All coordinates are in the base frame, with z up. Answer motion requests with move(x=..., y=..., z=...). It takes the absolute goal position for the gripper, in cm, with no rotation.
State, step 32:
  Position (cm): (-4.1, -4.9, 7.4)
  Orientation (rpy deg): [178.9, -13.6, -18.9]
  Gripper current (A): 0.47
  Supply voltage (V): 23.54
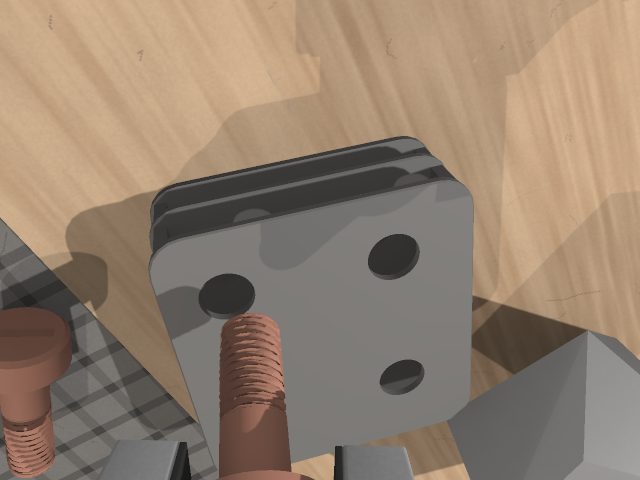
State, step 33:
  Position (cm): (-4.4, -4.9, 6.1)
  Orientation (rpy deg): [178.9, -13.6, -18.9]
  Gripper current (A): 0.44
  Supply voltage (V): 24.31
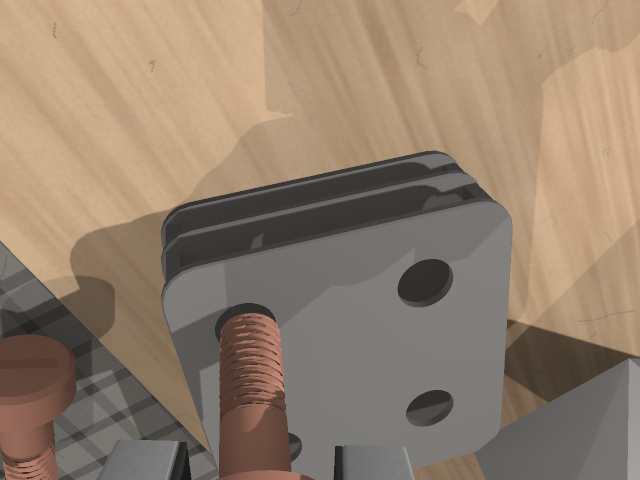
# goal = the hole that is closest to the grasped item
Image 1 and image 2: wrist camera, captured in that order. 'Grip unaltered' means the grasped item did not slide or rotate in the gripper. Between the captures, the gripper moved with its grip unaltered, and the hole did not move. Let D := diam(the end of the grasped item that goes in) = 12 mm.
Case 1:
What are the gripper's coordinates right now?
(-4.4, -4.9, 6.1)

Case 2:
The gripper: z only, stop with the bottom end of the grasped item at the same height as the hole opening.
move(x=-4.4, y=-4.9, z=5.9)
